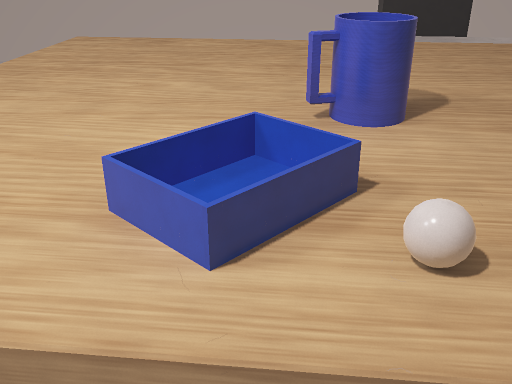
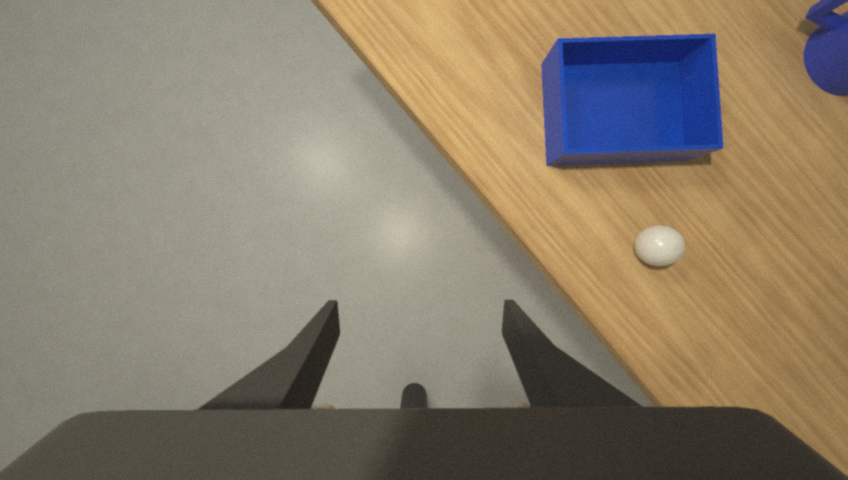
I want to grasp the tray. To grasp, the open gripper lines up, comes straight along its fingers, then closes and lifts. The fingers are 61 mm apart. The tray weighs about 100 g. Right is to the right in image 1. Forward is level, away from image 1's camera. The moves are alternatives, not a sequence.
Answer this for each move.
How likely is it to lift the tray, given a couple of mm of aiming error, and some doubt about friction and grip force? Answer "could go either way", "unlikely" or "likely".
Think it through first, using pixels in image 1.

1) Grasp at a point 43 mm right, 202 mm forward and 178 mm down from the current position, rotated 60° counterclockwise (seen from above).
Open fingertips: (249, 189) and (273, 235)
Their height above the table: 20 mm
Way in: clear.
The fingers overlap it by 23 mm from their tips.
Width at the pads: 18 mm
Once gripped, the pads press on it head-on.
Weight: about 100 g
Center of mass: (237, 183)
The pads can hold that.
Answer: likely

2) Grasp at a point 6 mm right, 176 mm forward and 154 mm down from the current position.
Open fingertips: (141, 211) and (233, 177)
Their height above the table: 43 mm
Way in: clear.
Between the pads: nothing. They close 2 mm short of it.
Answer: unlikely
